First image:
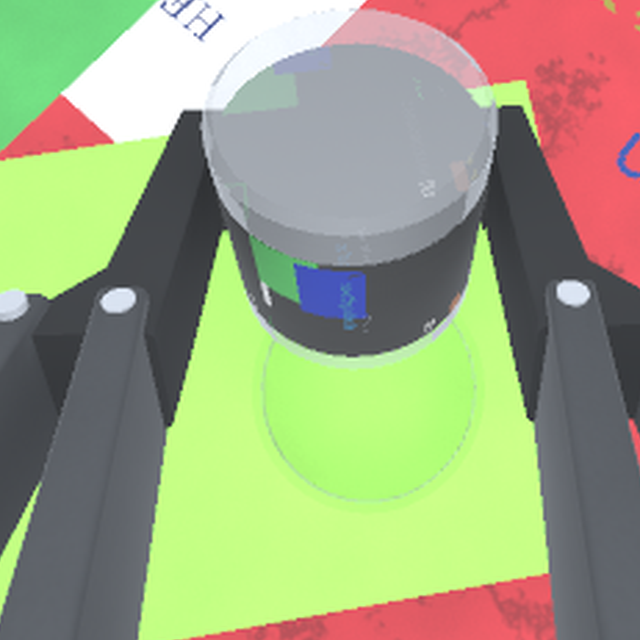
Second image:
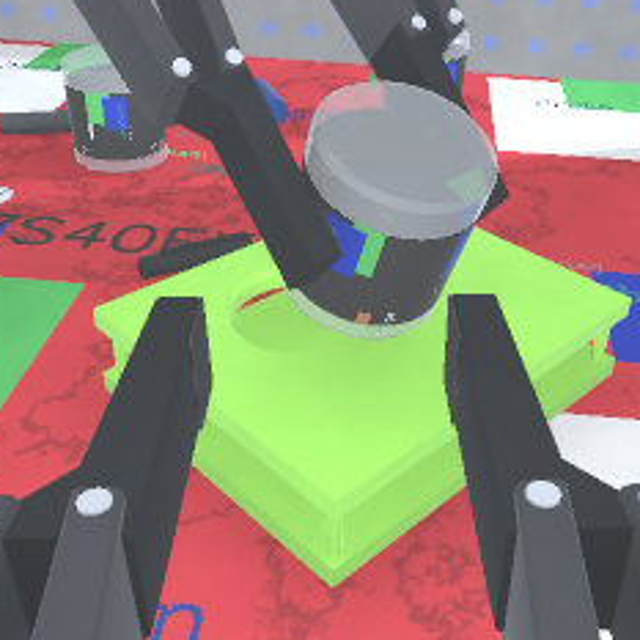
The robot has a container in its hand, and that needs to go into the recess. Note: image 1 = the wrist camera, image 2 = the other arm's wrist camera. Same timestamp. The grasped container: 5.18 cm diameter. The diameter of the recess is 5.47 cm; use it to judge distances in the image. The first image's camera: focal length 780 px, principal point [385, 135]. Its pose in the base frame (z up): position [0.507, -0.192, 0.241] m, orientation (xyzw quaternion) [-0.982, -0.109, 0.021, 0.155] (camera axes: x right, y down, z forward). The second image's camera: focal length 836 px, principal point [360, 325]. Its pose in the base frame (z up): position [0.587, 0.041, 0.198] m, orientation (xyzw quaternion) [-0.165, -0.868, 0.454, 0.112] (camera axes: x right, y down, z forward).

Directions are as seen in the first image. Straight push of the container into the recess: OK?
Not yet. Swing the container's rear end 21° down in the image, pivoting on its leading end. Shift the container 0.002 m right and 0.027 m down in the image. Then guide it straight in.
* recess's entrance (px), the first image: [368, 385]
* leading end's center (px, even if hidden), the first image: [357, 264]
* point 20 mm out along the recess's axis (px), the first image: [365, 385]
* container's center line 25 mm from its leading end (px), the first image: [354, 204]
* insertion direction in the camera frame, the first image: [0.01, 0.31, 0.95]
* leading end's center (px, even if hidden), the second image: [358, 277]
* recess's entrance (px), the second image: [307, 307]
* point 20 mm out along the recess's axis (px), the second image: [307, 258]
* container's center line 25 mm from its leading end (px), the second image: [378, 222]
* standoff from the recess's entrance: 0.026 m
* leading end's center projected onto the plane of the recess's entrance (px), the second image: [355, 342]
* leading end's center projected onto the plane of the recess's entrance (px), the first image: [361, 279]
